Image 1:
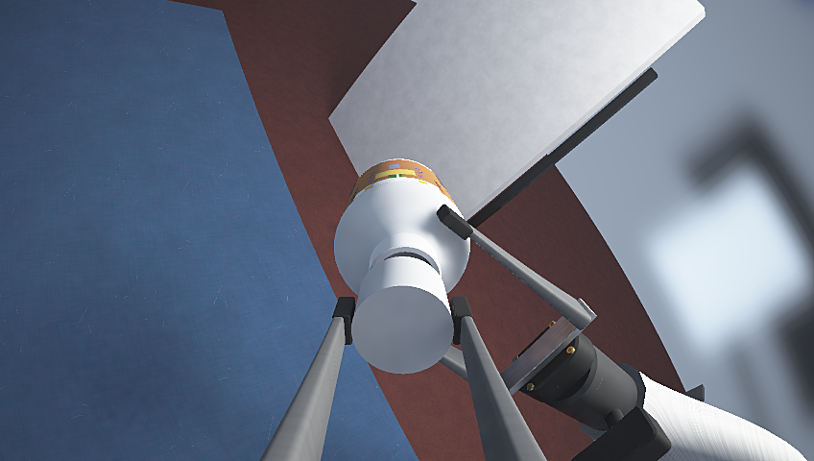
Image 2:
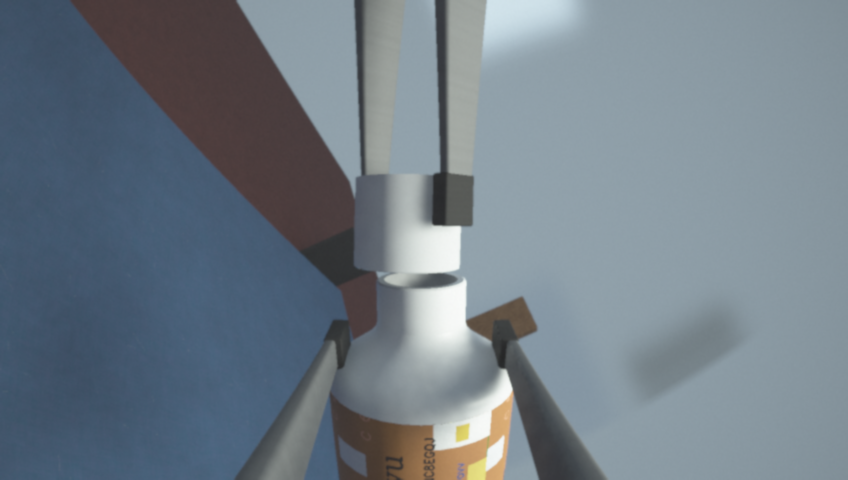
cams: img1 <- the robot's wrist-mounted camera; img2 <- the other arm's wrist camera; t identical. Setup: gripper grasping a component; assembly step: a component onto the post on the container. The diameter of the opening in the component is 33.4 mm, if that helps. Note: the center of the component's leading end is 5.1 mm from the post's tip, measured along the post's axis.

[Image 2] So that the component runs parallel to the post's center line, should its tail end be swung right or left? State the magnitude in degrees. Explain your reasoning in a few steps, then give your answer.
Leading end at (406, 266)
30 mm back along its center line: (408, 180)
If it were straight, that would be at (406, 180)
The difference has a component of 2.1 px right
At about 2.88 px/mm, that's 2.1 / 2.88 = 0.7 mm
Its tail end leans asin(0.7 / 30) = 1° that way, so its leading end points left
Answer: 1° left
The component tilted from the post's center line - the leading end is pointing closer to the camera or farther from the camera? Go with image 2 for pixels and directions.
closer
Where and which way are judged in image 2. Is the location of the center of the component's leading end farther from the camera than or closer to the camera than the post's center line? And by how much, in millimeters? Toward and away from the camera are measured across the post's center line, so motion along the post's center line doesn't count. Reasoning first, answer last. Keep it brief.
Image 2: leading end at (406, 266), post at (421, 278)
Image 1: leading end at (402, 296), post at (405, 280)
Let g be the gap along the axis, d the offset away from image 2's camera, and s the offset to the right in image 2
s ≈ -5.2 mm
In image 2 it looks 4.4 mm out along the axis: 0.98 g + 0.22 d = 4.4
In image 1 it looks -1.8 mm across the axis (right is positive): -0.72 d + 0.69 s = -1.8
Solving: g = 5.0 mm, d = -2.5 mm
Answer: 2.5 mm closer
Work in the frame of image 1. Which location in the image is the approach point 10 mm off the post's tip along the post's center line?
(406, 290)
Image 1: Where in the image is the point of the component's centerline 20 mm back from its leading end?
(402, 318)
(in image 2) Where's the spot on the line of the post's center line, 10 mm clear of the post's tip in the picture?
(421, 251)
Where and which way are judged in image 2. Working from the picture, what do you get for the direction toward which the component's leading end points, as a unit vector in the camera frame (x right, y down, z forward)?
[-0.02, 1.00, 0.08]
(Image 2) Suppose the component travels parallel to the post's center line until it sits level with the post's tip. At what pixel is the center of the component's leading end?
(406, 280)
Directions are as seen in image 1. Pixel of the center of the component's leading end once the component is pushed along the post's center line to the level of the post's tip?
(402, 291)
